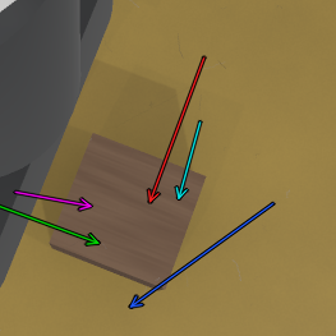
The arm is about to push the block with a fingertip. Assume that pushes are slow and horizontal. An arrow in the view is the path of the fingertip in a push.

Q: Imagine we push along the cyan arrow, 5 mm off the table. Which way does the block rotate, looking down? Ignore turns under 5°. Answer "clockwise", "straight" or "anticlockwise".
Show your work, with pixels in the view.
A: The push goes from [200, 121] to [178, 198].
In the view, it goes mostly down.
The center of mass is at [126, 213].
The push's line passes right of the center of mass.
Pushing down, right of the center of mass, turns it clockwise.
Answer: clockwise
